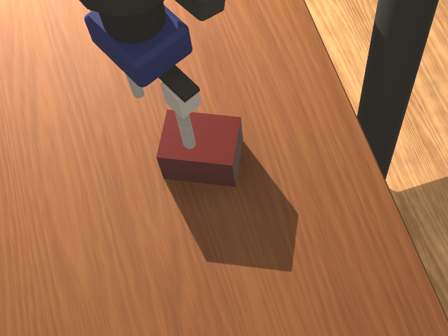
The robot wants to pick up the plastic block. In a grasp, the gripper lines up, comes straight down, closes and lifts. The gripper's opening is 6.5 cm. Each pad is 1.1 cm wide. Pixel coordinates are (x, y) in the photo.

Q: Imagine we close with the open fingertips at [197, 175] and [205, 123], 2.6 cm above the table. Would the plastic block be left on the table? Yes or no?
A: No
